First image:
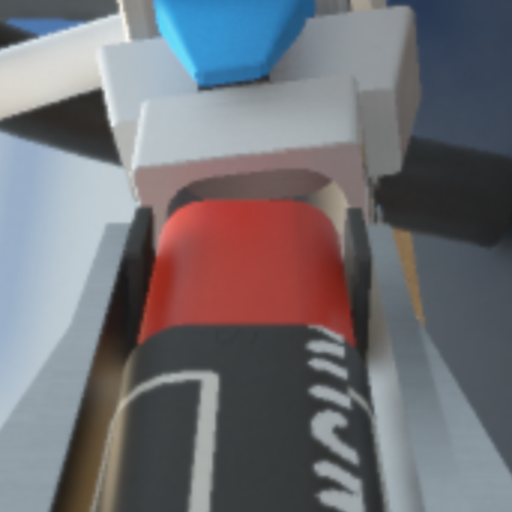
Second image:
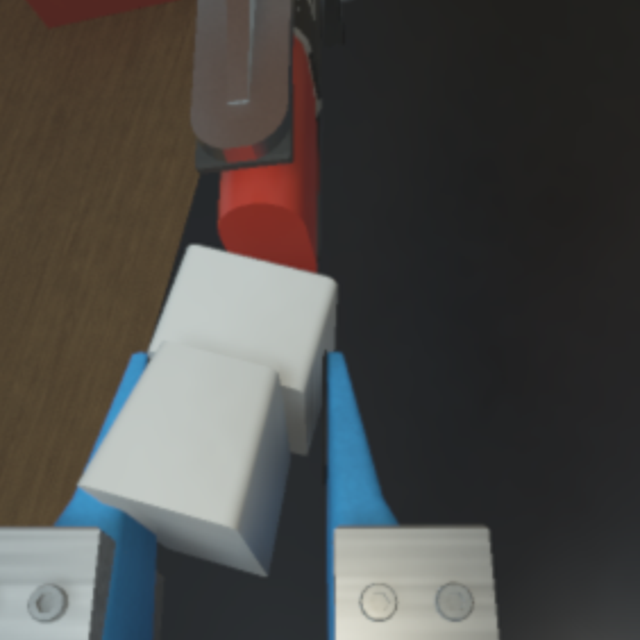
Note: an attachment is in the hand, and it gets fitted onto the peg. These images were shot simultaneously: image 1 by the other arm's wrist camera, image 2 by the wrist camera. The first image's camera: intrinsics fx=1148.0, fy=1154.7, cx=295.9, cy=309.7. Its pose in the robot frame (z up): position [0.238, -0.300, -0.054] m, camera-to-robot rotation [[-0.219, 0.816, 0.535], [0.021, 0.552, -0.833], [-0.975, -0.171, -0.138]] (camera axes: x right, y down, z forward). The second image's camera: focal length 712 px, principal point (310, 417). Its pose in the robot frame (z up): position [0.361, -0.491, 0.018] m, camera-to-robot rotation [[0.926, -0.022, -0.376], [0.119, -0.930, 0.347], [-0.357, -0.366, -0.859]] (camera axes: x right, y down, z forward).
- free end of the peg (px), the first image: (250, 249)
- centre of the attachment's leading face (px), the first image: (256, 217)
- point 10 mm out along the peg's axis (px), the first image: (251, 219)
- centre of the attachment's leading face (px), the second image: (269, 312)
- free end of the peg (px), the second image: (269, 250)
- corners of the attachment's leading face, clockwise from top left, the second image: (186, 241), (338, 278), (333, 368), (217, 338)
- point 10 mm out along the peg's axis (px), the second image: (268, 305)
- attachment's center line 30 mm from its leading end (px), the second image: (208, 496)
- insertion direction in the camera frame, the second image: [0.00, -0.93, 0.37]
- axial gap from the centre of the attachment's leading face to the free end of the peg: 11 mm
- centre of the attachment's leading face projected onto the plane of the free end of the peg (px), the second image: (270, 253)
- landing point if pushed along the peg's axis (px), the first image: (256, 249)
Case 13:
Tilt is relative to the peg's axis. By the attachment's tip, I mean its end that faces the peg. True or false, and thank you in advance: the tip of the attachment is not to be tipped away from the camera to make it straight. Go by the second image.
False
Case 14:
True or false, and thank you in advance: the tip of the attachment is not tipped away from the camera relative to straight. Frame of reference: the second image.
True
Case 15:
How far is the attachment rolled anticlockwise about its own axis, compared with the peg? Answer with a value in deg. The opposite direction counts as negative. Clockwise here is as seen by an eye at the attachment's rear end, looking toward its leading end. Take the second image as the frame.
-9
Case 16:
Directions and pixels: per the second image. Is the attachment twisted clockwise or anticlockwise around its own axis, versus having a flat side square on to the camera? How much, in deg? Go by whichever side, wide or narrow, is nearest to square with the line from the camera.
anticlockwise, 12°
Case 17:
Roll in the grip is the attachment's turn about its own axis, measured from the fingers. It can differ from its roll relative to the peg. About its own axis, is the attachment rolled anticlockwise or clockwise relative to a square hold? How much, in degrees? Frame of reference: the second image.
0°
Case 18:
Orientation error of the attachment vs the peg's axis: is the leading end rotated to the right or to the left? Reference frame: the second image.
right
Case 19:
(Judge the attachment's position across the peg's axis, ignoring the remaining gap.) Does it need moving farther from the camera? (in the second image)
No.
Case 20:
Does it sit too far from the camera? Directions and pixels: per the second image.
Yes.
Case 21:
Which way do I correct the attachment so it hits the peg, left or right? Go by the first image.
left
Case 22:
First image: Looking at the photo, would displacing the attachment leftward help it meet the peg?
Yes
